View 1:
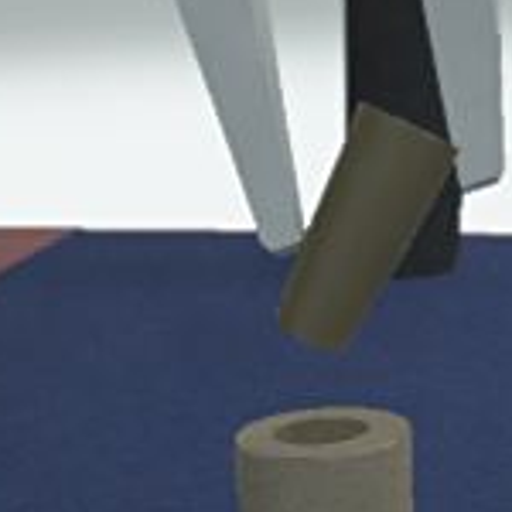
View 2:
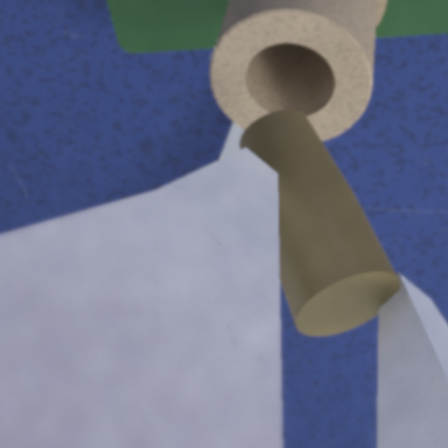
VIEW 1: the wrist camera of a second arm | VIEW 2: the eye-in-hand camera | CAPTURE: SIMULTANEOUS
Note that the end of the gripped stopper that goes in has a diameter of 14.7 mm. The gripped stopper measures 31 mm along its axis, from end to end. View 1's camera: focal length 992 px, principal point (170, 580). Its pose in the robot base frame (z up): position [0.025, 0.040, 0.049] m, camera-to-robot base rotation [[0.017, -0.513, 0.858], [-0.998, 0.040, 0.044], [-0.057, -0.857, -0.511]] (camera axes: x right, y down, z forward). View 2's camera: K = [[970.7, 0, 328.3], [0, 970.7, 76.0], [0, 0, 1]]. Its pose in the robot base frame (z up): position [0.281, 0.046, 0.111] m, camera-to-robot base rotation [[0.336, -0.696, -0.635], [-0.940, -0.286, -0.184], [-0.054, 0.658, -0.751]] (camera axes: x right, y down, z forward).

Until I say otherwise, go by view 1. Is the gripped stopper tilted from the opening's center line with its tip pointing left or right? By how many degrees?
Left, 29.3°

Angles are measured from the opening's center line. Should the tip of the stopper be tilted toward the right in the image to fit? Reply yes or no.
yes

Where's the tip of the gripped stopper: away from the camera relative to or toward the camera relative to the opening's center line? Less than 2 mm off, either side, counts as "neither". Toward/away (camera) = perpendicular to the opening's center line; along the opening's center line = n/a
neither

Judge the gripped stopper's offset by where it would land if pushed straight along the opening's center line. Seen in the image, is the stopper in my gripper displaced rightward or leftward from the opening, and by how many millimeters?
Leftward, 0.8 mm

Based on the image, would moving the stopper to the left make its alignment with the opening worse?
Yes

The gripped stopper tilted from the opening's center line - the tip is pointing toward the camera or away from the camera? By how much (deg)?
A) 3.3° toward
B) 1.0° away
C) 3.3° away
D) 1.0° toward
C

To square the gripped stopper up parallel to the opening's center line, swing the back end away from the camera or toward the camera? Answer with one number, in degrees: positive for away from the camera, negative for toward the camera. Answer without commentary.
3.3
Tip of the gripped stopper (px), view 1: (309, 334)
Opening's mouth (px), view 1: (320, 430)
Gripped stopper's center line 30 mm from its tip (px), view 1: (405, 136)
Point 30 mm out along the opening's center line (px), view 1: (309, 233)
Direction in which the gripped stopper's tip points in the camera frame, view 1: [-0.38, 0.80, 0.47]
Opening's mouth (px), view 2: (290, 81)
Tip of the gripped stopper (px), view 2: (274, 135)
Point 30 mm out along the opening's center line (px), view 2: (268, 196)
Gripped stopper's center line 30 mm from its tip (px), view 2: (344, 295)
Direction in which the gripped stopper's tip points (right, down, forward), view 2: [-0.36, -0.71, 0.61]
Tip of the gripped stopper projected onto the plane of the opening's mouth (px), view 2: (285, 81)
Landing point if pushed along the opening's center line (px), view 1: (315, 431)

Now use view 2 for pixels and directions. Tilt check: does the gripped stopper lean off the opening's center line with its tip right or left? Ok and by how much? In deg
Left, 27.4°

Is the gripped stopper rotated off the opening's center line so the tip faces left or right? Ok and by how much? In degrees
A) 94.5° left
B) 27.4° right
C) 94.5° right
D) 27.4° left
D
